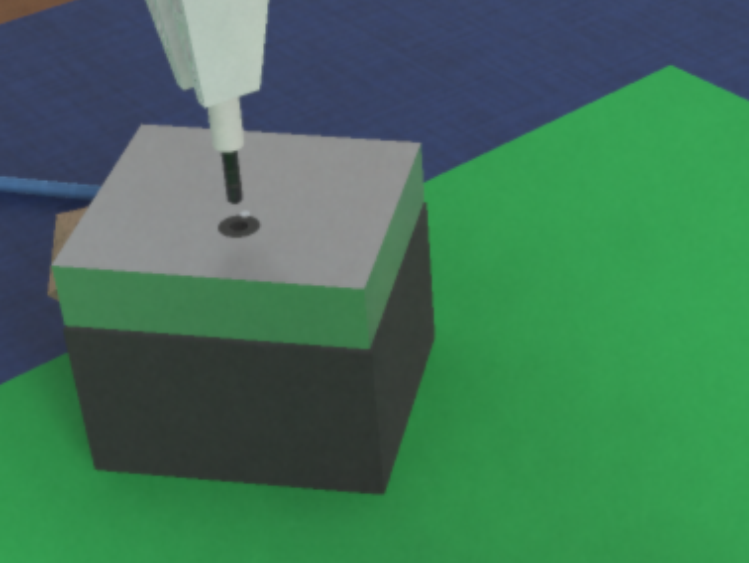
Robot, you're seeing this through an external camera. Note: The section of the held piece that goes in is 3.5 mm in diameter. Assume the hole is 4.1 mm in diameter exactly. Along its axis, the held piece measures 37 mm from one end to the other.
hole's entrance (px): (239, 226)
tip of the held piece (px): (235, 201)
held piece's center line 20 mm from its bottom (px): (225, 118)
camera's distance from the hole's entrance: 40.2 cm
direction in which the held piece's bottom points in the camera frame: [-0.02, 0.77, 0.63]
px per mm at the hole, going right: 4.6
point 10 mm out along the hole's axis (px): (233, 187)
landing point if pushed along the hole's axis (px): (239, 231)
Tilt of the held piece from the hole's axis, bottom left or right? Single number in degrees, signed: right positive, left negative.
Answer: -0.9
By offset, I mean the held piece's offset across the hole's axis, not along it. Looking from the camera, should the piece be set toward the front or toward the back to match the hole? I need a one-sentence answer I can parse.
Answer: It should be set toward the back.
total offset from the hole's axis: 2.0 mm
